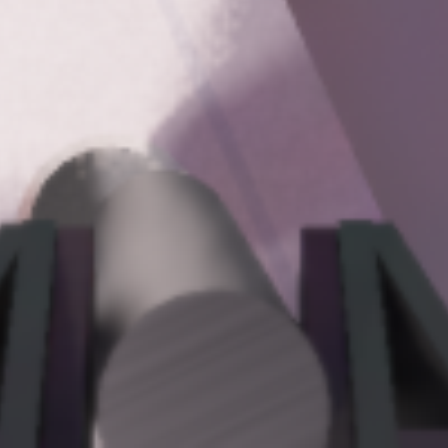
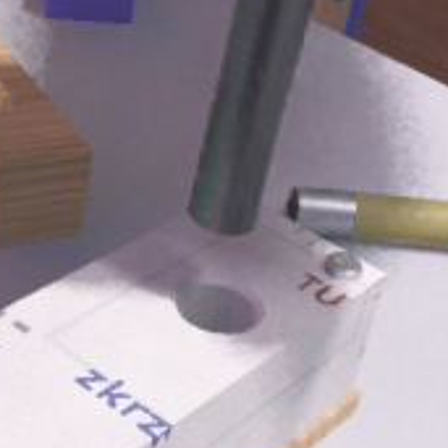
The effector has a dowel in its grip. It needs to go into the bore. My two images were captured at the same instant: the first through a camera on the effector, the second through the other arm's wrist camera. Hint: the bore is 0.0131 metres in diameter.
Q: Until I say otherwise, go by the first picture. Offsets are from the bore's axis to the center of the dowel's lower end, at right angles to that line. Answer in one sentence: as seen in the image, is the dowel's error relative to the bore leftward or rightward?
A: Its error is rightward.
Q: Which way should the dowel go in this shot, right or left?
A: It should go left.
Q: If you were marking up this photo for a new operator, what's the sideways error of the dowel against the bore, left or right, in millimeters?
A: Right, 3.4 mm
